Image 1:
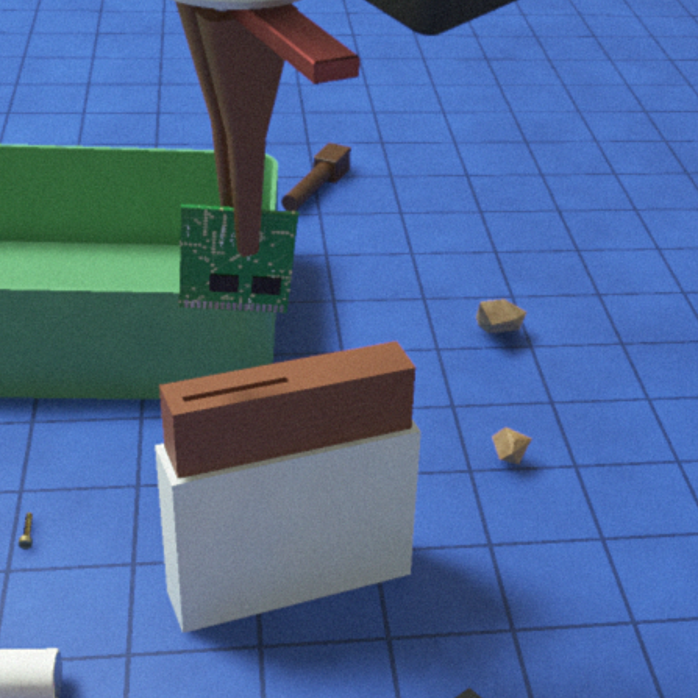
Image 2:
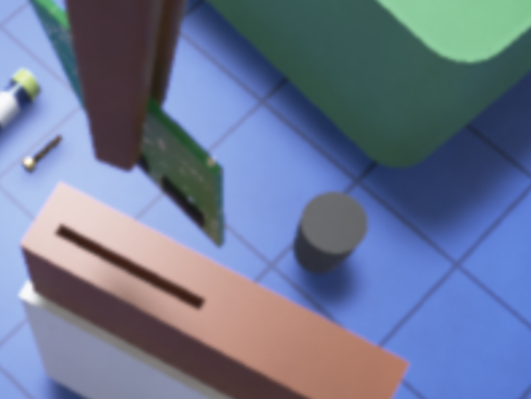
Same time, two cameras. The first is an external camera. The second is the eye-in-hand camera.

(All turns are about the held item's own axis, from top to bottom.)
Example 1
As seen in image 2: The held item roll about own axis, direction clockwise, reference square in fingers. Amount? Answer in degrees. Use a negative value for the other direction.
+24

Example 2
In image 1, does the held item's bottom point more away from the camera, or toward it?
Away

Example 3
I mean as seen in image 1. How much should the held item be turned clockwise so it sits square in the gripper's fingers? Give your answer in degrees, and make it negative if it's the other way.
-24

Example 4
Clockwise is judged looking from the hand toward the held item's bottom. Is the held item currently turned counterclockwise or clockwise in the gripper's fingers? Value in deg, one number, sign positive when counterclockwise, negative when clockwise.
-24
